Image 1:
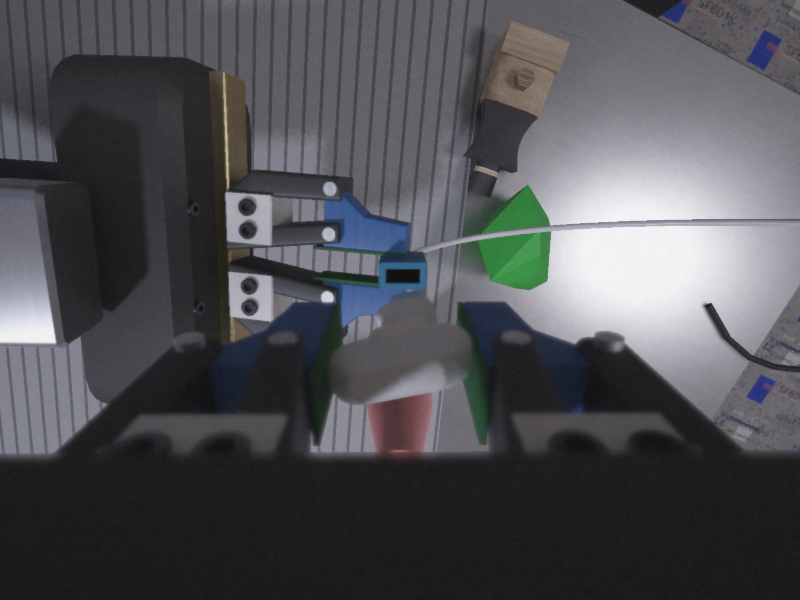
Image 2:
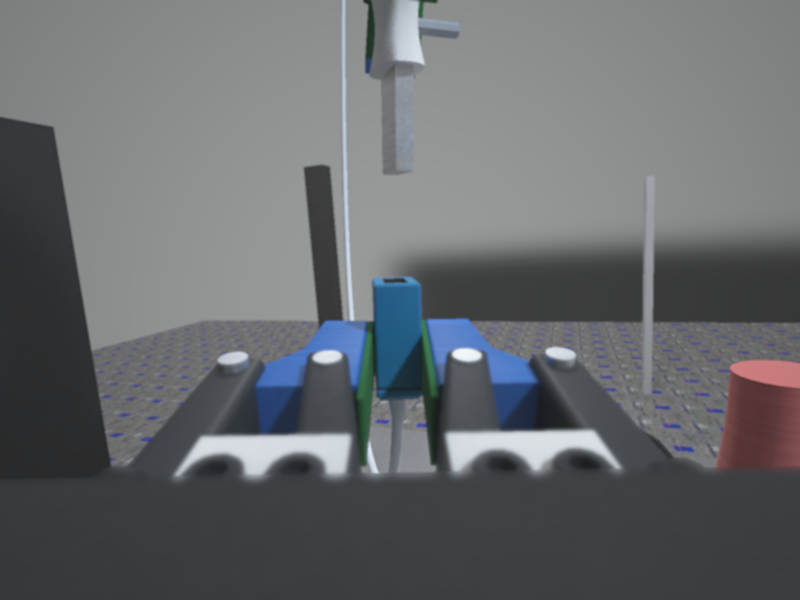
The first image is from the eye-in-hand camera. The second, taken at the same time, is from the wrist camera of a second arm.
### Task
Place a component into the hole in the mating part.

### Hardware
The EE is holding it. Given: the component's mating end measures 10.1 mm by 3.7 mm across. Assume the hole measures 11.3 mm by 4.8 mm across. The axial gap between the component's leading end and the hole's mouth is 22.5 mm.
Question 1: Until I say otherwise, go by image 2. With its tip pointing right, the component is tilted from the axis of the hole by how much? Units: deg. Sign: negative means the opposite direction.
-0.8

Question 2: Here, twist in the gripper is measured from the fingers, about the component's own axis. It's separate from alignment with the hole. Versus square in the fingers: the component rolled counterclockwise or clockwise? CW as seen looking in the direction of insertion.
counterclockwise

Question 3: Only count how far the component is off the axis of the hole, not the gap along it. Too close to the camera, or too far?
Too far.

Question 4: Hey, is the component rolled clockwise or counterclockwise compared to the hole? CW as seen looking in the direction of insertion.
counterclockwise

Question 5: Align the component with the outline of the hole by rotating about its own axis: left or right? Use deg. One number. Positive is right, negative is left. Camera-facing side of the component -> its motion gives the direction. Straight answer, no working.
-13.5

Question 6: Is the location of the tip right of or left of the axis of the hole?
right

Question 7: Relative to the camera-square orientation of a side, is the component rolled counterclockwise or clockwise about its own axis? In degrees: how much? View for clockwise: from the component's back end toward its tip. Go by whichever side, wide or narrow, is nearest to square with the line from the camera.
counterclockwise, 17.6 deg

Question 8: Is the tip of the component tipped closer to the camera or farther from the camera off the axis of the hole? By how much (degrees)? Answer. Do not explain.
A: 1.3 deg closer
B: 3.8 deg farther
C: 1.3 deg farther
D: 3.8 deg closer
B

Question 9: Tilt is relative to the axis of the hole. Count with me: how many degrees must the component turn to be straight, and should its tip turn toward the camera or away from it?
3.8 degrees, toward the camera.
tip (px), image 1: (410, 297)
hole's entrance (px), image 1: (402, 276)
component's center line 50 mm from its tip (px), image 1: (398, 372)
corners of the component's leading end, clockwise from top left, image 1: (392, 295), (426, 287), (428, 299), (395, 306)
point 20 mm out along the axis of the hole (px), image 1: (403, 290)
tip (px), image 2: (397, 173)
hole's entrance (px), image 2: (394, 280)
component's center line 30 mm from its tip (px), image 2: (395, 15)
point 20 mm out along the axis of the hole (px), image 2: (392, 184)
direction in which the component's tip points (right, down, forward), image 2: [0.01, 0.98, 0.20]
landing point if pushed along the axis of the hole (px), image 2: (399, 279)
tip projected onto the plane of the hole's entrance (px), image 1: (408, 280)
